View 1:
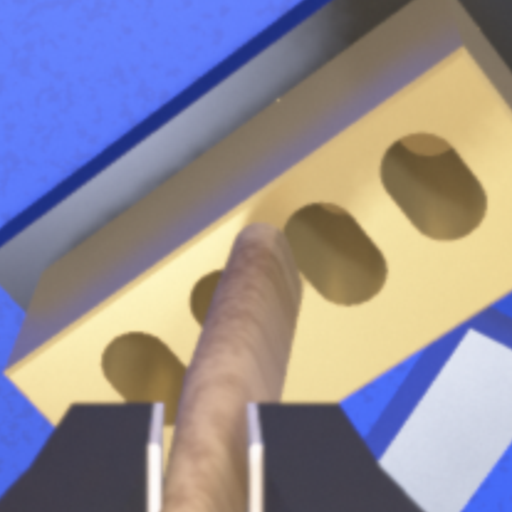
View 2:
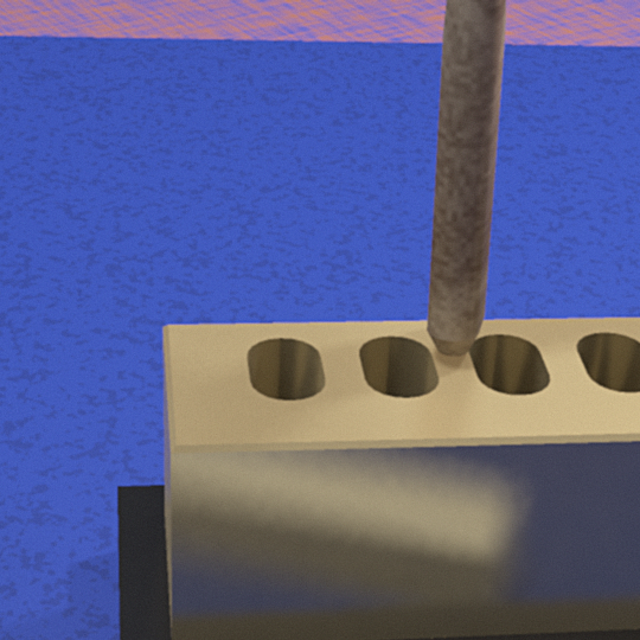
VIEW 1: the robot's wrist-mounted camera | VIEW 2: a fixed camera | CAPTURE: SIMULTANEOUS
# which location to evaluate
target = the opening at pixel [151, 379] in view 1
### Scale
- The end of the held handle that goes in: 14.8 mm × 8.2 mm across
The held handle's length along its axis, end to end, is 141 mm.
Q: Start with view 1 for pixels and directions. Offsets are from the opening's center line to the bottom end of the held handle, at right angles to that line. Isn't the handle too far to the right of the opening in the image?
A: Yes
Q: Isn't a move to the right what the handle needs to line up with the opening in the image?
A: No
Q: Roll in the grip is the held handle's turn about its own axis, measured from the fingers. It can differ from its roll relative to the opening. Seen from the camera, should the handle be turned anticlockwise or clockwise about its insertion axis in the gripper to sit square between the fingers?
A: Clockwise
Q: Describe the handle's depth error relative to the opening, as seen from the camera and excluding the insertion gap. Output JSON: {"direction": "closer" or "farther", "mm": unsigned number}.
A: {"direction": "closer", "mm": 23.2}
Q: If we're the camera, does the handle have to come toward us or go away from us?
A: away from us
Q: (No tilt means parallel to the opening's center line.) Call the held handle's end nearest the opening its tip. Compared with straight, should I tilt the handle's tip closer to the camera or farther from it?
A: Closer to the camera.
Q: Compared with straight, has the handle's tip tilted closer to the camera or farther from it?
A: Farther from the camera.
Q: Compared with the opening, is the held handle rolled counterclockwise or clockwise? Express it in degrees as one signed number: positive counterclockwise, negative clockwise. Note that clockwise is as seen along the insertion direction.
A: -19.0
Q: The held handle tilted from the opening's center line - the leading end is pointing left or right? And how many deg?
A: 4.7° right
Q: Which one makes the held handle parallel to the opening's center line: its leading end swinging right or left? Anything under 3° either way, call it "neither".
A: left
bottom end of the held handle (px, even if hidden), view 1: (270, 259)
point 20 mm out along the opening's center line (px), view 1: (137, 449)
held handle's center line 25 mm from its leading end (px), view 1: (252, 326)
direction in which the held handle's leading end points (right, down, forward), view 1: [0.14, -0.35, 0.93]
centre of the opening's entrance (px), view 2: (285, 368)
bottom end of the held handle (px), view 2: (454, 344)
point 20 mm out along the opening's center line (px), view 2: (290, 253)
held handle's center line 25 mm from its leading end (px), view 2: (464, 195)
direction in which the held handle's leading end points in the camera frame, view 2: [-0.03, 0.88, 0.47]
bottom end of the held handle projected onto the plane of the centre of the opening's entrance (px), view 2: (454, 347)
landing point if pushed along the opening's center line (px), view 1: (271, 258)
